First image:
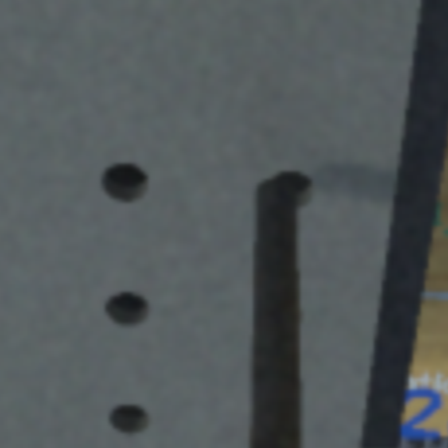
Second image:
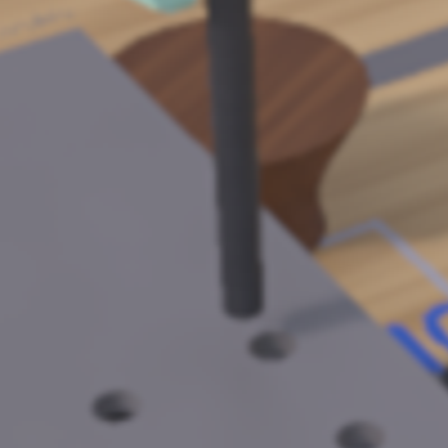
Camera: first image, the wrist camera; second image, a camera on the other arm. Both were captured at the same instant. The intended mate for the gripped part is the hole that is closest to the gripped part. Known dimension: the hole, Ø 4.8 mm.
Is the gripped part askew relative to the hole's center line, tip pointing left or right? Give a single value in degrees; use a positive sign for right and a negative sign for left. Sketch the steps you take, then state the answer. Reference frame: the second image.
Tip at (243, 309)
30 mm back along its center line: (231, 55)
If it were straight, that would be at (216, 42)
The difference has a component of 13.5 px right
At about 11.36 px/mm, that's 13.5 / 11.36 = 1.2 mm
Its rear end leans asin(1.2 / 30) = 2° that way, so its tip points left
Final answer: -2
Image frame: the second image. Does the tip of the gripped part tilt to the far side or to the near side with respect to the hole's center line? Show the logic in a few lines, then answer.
If it were straight, the gripped part would be seen about 53° from end-on
It's seen about 49° from end-on
Its rear end leans 53 - 49 = 4° to the near side, so its tip points to the far side
Final answer: Far side
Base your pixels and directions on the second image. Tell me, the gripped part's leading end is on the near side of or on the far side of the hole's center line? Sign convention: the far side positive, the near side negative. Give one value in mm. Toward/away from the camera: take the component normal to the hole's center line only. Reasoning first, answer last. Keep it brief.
The second image: tip at (243, 309), hole at (272, 345)
The first image: tip at (276, 190), hole at (290, 190)
Let g be the gap along the axis, d the offset away from the second image's camera, and s the offset to the right in the second image
s ≈ -2.4 mm
In the second image it looks 3.7 mm out along the axis: 0.79 g + 0.62 d = 3.7
In the first image it looks 0.0 mm out along the axis: 0.57 g - 0.71 d + 0.41 s = 0.0
Solving: g = 3.5 mm, d = 1.5 mm
Final answer: 1.5
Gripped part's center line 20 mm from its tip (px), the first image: (276, 338)
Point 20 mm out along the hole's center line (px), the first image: (292, 318)
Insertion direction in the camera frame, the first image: [0.00, -0.60, 0.80]
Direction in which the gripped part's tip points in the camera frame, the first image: [0.00, -0.67, 0.75]
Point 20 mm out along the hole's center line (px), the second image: (256, 176)
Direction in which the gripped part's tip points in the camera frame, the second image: [-0.08, 0.70, 0.71]
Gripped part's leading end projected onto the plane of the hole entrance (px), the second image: (246, 339)
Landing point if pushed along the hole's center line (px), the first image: (276, 170)
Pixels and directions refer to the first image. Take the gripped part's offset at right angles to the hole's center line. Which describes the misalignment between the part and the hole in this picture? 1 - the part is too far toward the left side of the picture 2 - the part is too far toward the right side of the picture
1
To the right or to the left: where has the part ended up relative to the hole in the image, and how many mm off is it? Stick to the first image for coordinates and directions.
To the left, 1.4 mm
